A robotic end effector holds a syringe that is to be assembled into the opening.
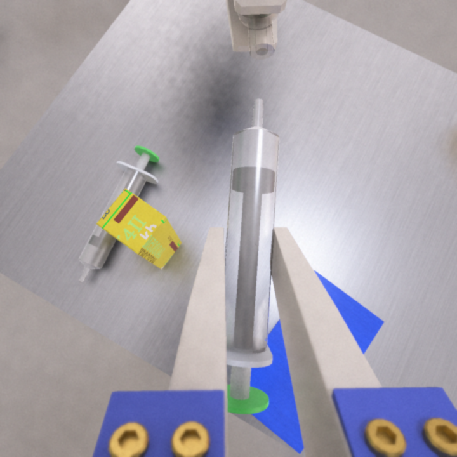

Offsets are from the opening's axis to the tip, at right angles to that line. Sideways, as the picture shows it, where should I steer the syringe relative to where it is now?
Further right
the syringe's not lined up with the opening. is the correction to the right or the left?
to the right
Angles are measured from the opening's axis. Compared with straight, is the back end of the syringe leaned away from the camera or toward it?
Away from the camera
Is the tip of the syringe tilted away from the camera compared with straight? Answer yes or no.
no
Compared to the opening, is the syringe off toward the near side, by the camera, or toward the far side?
Toward the near side, 1 mm.
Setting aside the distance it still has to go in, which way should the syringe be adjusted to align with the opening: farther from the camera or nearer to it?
Farther
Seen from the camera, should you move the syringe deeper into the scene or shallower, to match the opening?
Deeper
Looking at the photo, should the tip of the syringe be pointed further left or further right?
It should be pointed further left.
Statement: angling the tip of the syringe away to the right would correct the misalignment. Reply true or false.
false
